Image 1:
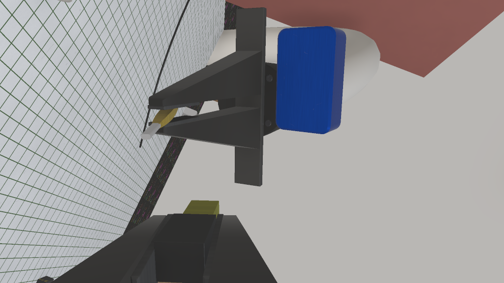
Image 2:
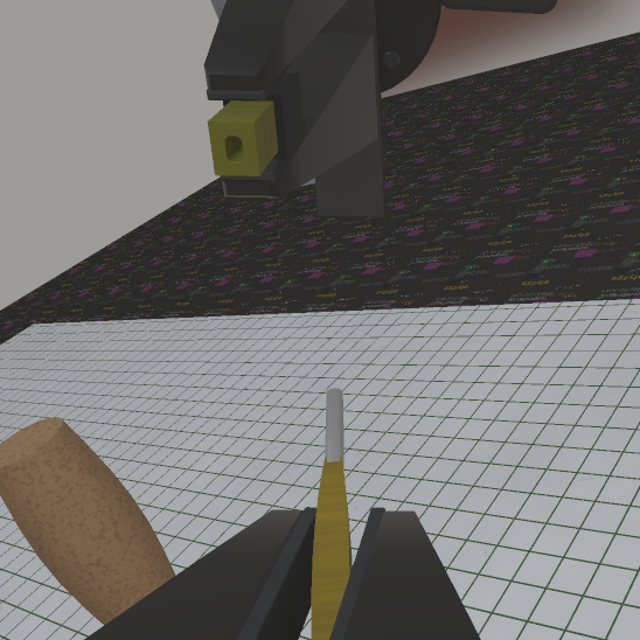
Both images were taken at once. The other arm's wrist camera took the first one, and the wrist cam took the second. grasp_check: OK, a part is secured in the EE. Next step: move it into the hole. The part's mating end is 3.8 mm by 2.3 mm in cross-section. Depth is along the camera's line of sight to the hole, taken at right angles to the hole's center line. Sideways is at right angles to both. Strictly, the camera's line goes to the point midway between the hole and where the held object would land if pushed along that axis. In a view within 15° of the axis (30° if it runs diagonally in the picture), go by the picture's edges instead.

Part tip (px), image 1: (145, 136)
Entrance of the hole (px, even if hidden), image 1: (205, 211)
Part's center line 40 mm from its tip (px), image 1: (168, 111)
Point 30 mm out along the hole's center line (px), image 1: (220, 182)
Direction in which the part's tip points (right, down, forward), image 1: [0.00, 0.32, -0.95]
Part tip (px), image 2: (335, 398)
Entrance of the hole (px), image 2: (234, 149)
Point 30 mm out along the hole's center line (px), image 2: (172, 216)
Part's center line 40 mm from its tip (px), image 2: (332, 625)
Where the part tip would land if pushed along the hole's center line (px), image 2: (359, 310)
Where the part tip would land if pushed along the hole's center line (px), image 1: (113, 152)
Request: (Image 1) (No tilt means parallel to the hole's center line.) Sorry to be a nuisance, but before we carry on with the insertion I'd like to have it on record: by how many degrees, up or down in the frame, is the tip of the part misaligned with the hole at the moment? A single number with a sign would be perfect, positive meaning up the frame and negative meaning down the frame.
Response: -8°
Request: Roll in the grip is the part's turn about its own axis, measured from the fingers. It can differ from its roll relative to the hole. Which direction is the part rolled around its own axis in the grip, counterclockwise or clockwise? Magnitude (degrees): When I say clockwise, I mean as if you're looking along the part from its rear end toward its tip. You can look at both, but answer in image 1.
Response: 0°
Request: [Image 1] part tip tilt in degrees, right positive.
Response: 4
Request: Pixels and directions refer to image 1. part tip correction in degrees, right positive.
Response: -4
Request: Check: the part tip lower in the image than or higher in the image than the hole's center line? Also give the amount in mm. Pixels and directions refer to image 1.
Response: Higher, 19 mm
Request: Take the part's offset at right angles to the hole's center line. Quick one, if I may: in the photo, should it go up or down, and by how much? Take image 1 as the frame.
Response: Down, 19 mm
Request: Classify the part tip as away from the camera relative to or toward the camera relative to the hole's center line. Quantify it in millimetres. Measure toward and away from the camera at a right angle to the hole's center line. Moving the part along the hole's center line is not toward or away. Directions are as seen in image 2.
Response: Away, 16 mm
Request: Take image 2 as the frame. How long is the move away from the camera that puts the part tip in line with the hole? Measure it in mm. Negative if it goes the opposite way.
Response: -16
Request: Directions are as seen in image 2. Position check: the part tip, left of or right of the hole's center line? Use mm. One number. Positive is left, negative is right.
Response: -30
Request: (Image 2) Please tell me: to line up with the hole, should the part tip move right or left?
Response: Left
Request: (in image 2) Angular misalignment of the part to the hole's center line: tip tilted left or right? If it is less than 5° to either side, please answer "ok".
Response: Left
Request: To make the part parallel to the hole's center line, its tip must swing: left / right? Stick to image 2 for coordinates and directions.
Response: Right
